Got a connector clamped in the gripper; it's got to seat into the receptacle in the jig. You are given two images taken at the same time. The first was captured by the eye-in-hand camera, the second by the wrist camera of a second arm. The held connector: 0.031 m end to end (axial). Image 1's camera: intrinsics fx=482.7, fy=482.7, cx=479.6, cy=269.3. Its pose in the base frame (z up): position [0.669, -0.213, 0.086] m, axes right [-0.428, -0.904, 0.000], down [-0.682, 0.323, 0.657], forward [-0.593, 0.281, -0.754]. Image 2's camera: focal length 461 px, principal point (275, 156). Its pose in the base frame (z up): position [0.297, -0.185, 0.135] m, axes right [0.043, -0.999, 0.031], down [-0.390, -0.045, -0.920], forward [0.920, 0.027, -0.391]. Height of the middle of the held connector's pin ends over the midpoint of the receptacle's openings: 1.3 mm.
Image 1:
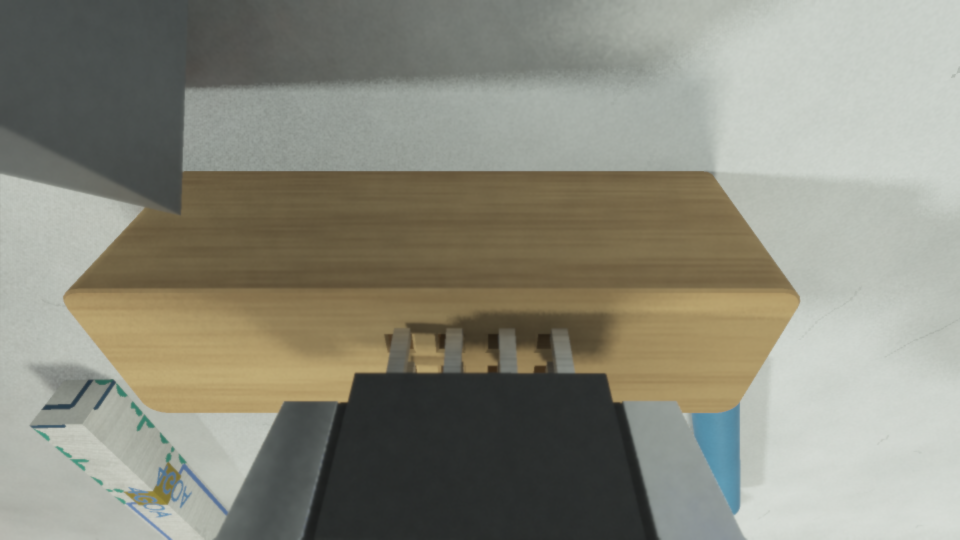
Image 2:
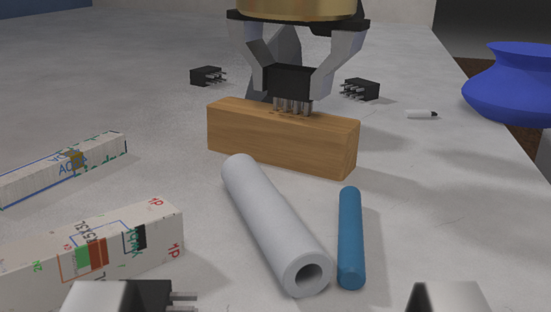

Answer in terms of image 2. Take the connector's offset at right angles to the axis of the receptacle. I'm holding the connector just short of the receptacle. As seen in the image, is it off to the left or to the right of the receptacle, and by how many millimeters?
To the right, 2 mm
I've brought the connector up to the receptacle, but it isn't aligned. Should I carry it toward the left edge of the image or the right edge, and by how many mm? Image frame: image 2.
The left edge, 2 mm
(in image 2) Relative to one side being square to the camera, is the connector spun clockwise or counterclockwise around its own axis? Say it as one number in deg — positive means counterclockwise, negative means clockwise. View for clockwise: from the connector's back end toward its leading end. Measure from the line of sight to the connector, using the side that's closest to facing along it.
-25.1
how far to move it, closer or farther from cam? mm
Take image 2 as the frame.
closer, 3 mm
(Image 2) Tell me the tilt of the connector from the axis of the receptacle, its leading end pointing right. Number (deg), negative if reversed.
0.1
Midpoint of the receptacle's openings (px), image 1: (475, 359)
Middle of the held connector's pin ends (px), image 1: (480, 350)
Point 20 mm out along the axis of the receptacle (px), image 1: (474, 476)
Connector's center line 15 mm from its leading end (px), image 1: (480, 436)
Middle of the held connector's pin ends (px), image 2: (292, 111)
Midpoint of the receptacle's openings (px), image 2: (289, 114)
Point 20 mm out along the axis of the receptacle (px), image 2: (290, 86)
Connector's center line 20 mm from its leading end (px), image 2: (293, 83)
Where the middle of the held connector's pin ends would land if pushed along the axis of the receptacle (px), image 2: (292, 112)
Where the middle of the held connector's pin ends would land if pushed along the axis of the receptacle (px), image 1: (480, 344)
